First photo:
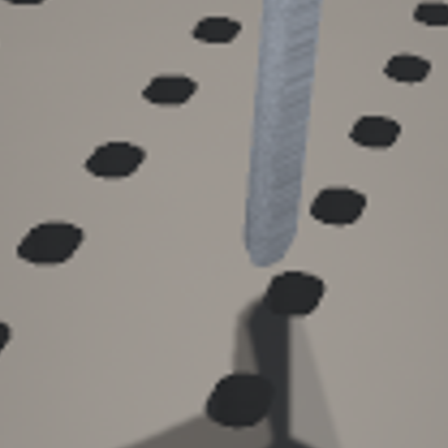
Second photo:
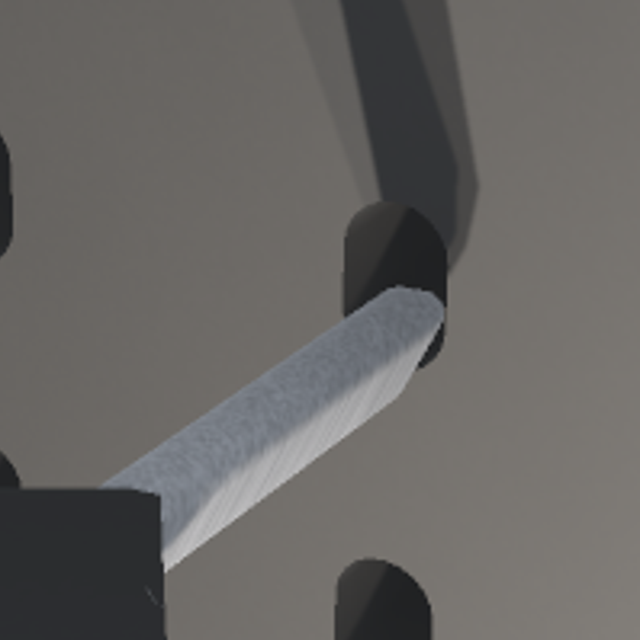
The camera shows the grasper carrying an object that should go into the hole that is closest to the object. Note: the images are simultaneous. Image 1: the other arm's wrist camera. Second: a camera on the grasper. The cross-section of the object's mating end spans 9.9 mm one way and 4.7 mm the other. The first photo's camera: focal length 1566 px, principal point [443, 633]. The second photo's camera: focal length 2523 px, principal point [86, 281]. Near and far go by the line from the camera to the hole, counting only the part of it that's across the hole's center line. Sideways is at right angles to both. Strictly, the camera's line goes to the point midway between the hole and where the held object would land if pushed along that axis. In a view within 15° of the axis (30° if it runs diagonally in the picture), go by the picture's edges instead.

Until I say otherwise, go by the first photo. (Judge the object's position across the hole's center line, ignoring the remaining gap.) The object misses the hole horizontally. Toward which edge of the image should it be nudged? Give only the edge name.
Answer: right
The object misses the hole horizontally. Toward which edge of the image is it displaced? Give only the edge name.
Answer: left
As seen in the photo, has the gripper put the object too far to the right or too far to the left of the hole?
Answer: It has put it too far to the left.
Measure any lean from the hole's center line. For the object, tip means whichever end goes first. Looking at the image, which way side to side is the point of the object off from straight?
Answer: Left
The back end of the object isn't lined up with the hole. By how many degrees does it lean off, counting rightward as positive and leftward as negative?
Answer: +2°
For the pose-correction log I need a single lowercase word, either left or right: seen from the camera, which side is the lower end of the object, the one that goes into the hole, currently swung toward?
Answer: left
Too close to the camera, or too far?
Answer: Too far.
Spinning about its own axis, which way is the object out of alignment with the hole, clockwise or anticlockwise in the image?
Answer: It's out clockwise.
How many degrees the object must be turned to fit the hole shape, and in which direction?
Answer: 25° counterclockwise
